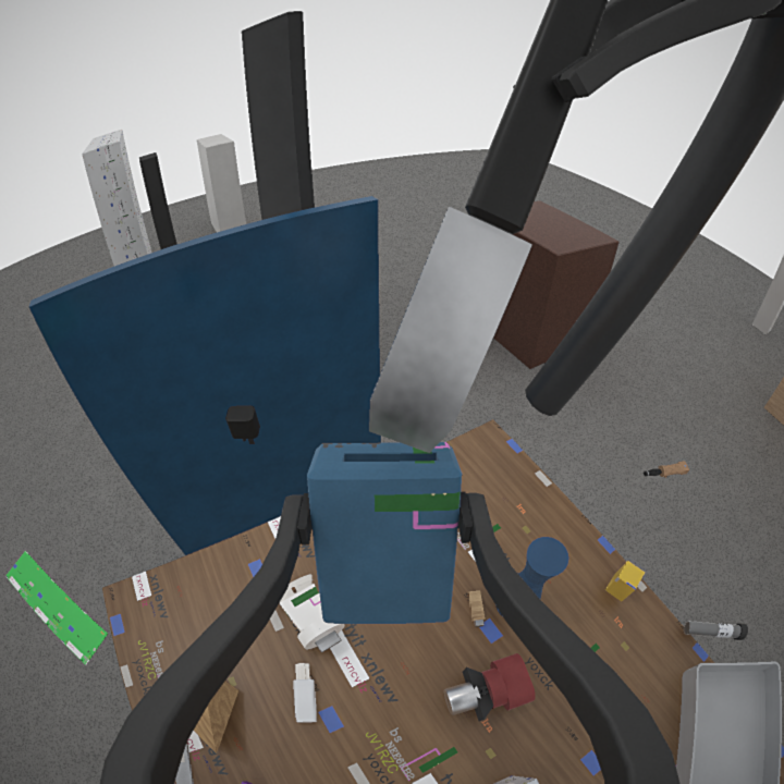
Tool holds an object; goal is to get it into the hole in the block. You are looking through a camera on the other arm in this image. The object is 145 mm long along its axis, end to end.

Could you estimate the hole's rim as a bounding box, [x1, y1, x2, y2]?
[342, 452, 438, 461]
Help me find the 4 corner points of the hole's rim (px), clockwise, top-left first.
[344, 453], [436, 452], [438, 460], [342, 461]
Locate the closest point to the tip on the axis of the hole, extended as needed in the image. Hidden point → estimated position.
[390, 435]
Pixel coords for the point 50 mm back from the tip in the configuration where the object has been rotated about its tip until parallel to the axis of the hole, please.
[399, 246]
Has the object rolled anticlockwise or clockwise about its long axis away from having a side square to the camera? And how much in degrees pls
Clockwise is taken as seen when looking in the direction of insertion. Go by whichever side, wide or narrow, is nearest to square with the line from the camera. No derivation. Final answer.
Anticlockwise, 10°
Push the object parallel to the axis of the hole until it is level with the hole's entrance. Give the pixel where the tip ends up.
[399, 464]
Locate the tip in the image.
[399, 441]
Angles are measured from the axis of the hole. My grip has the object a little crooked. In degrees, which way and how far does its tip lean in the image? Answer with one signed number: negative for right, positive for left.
22°
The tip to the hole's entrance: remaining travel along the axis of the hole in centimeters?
0.66 cm
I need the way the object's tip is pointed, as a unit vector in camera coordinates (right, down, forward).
[-0.37, 0.89, 0.26]
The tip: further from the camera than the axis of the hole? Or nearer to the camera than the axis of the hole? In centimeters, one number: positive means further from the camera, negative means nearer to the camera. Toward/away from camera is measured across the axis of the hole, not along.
-0.49
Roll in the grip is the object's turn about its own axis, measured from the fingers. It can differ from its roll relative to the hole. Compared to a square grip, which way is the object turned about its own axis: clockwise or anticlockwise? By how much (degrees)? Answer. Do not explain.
Clockwise, 21°
